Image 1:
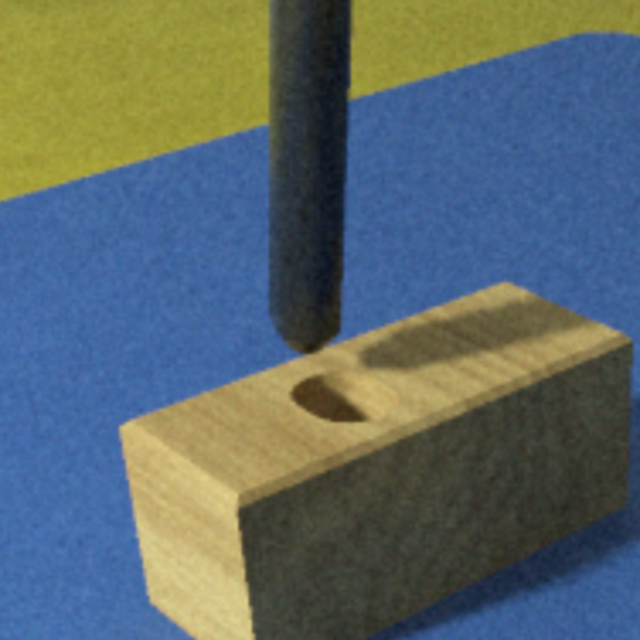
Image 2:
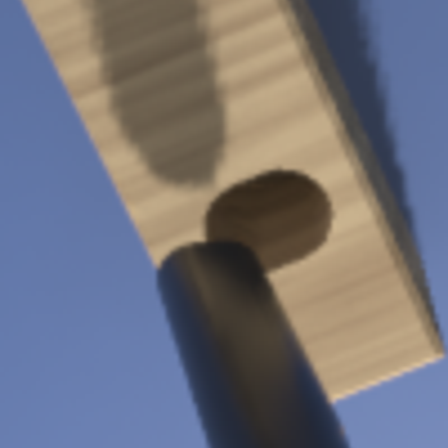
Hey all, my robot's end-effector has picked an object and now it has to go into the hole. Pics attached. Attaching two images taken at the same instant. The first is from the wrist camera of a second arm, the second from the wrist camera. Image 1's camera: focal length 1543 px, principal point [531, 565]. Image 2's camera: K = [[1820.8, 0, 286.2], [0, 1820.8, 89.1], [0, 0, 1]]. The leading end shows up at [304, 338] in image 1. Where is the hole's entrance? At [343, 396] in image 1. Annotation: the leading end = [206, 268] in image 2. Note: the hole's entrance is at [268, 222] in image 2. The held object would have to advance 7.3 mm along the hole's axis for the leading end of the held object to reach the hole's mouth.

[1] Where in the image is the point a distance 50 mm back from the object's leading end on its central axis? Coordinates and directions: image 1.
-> [309, 58]

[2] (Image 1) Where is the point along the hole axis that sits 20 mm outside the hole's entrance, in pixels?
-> [334, 287]

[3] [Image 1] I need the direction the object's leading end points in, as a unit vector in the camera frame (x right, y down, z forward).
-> [-0.11, 0.75, 0.65]

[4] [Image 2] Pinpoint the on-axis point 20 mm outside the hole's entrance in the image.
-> [271, 277]

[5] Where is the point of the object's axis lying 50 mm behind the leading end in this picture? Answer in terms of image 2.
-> [263, 407]

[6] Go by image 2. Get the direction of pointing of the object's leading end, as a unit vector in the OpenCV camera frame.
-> [-0.18, -0.25, 0.95]

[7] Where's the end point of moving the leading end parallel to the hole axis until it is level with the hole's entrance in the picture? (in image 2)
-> [206, 248]

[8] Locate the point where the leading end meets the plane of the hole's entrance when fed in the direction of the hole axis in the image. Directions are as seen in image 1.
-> [308, 376]

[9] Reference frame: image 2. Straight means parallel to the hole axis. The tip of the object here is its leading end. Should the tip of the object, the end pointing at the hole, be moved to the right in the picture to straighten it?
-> Yes

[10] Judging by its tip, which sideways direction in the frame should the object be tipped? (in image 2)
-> Right

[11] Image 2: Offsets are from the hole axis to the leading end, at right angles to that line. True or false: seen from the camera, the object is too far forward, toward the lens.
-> False

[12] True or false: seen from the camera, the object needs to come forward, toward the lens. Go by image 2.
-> True

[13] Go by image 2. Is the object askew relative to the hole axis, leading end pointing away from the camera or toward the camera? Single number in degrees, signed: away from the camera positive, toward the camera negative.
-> +4.1

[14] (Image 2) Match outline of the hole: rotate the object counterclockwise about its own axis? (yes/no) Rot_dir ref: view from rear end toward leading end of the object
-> Yes

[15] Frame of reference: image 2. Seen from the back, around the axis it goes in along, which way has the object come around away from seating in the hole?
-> Clockwise

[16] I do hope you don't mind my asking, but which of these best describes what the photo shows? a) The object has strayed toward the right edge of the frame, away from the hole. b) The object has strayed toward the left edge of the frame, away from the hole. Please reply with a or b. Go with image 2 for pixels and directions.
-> b

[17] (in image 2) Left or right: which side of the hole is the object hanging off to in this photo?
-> left

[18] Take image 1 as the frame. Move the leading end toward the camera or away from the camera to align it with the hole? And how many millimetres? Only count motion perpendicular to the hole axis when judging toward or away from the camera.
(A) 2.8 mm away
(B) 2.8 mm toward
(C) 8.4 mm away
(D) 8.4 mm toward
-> D

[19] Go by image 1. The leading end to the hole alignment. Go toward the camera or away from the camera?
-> Toward

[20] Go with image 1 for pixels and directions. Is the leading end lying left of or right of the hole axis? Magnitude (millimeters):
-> Left, 5.8 mm

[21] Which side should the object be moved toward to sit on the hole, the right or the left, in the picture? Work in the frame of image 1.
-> right
